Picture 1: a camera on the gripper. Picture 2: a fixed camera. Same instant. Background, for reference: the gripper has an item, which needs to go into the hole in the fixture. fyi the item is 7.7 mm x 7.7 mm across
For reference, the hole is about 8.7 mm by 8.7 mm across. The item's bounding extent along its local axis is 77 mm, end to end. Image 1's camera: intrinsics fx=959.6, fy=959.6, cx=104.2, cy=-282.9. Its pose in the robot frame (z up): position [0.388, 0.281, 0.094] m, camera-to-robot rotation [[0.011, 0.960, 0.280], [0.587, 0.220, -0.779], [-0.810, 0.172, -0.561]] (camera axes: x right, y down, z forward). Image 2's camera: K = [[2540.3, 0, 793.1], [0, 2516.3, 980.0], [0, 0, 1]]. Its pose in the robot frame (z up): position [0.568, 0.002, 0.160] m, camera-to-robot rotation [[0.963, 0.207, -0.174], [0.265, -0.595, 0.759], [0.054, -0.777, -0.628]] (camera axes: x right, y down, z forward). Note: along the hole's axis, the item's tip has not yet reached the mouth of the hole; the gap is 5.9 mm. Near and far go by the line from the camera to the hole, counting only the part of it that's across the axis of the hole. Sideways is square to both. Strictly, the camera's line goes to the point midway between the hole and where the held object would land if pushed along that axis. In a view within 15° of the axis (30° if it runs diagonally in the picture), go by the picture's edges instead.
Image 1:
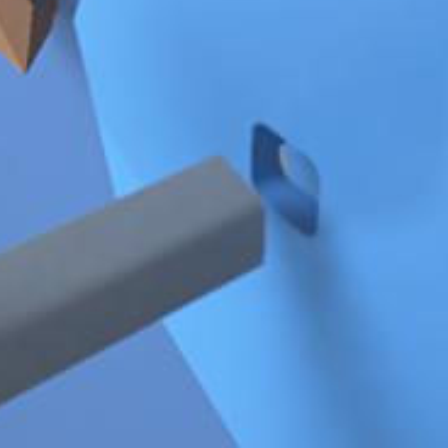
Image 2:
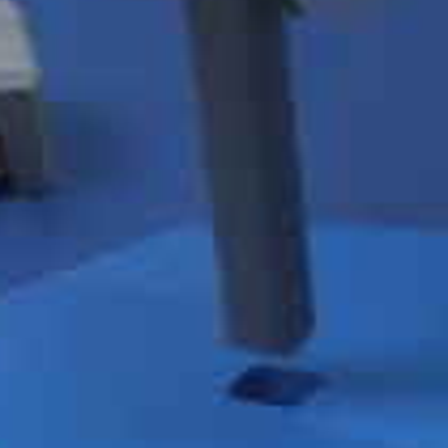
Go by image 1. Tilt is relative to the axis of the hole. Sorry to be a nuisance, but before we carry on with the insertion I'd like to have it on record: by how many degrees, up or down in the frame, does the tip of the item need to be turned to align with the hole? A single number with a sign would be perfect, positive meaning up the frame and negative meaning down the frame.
+5°
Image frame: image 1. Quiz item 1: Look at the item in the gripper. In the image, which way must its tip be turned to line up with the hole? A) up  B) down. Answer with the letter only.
A
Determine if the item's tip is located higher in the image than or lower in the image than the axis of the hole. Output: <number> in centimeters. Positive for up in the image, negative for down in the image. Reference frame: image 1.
0.0
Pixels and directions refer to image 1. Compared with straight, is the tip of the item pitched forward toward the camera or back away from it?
The tip is pitched forward toward the camera.
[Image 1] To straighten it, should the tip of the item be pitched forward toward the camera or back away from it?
The tip should be pitched back away from the camera.
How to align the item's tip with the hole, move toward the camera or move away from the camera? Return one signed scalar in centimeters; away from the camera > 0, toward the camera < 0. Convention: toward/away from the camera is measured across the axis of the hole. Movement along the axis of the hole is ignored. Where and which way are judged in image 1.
0.0
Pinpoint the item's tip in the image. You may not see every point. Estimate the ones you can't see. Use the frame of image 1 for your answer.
(238, 208)
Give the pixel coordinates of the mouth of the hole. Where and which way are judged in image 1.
(283, 178)
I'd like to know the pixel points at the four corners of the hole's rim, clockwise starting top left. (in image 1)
(252, 114), (321, 167), (316, 246), (249, 188)
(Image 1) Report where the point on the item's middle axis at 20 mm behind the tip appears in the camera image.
(37, 308)
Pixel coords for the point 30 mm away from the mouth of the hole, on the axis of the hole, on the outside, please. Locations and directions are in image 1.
(6, 352)
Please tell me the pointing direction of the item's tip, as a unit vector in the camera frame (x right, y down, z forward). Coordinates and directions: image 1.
[0.87, -0.17, 0.45]
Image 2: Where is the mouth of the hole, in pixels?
(275, 386)
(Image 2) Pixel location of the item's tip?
(271, 333)
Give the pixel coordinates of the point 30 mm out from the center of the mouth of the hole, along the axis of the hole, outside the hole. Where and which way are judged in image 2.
(252, 107)
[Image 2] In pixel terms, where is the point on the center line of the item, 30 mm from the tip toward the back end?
(239, 62)
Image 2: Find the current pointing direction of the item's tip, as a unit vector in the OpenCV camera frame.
[-0.05, 0.69, 0.72]
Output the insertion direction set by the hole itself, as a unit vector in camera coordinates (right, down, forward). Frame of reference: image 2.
[-0.05, 0.78, 0.63]
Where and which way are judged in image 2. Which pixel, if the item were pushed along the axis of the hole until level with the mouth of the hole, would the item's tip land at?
(275, 385)
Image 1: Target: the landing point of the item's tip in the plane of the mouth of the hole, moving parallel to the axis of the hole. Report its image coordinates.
(284, 179)
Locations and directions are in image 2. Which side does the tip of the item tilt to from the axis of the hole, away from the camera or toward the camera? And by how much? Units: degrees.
Away, 7°
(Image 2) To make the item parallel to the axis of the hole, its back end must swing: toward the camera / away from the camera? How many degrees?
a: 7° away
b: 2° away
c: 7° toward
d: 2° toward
a
